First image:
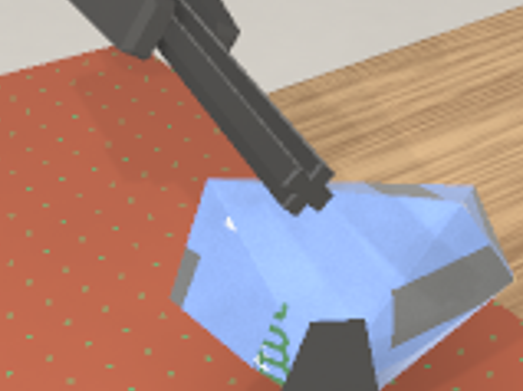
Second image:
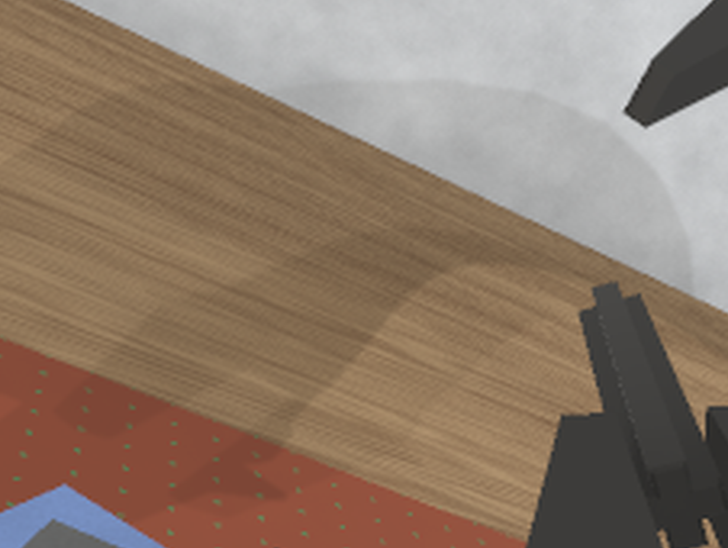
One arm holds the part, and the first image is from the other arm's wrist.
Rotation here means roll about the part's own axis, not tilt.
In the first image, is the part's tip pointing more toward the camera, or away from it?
Toward
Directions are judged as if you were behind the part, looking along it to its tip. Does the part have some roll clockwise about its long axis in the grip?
No
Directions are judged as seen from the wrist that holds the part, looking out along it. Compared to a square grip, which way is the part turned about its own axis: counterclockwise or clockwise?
Counterclockwise
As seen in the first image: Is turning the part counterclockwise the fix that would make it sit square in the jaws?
Yes
